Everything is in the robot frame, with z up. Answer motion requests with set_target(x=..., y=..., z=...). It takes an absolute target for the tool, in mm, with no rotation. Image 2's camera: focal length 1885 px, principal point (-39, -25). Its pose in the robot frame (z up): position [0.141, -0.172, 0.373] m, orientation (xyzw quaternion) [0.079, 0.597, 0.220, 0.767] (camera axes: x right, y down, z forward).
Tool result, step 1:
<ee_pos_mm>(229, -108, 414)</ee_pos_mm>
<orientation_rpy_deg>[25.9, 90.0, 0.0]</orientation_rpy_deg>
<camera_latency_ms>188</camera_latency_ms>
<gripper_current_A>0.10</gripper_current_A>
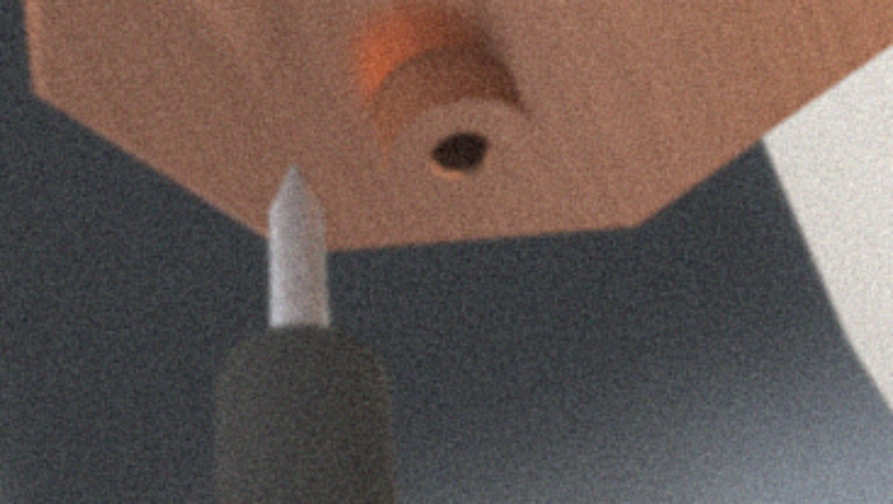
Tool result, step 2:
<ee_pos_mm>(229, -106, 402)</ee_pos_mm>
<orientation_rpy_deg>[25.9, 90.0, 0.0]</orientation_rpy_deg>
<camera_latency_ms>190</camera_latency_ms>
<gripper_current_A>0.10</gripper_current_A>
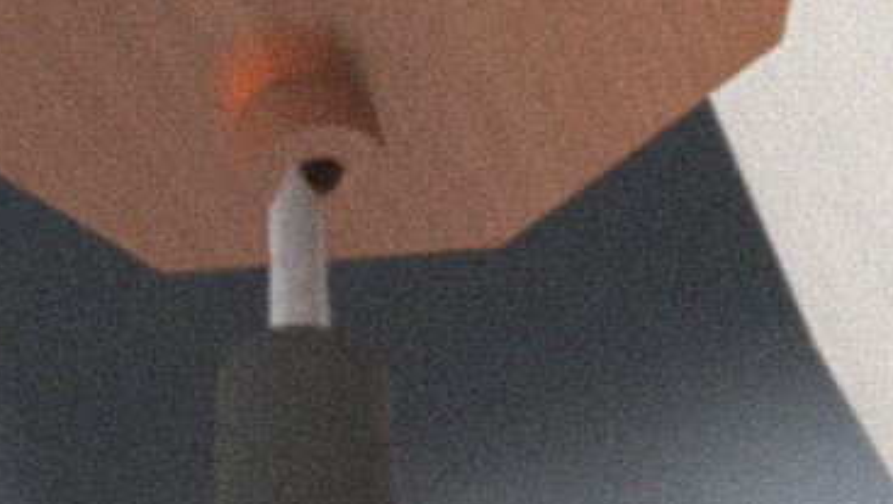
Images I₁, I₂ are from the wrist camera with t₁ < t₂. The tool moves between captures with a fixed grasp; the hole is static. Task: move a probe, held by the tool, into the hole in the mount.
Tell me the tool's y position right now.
-106 mm
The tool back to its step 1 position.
set_target(x=229, y=-108, z=414)
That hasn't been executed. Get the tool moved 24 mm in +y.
set_target(x=229, y=-82, z=402)
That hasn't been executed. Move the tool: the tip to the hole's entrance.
set_target(x=232, y=-103, z=401)
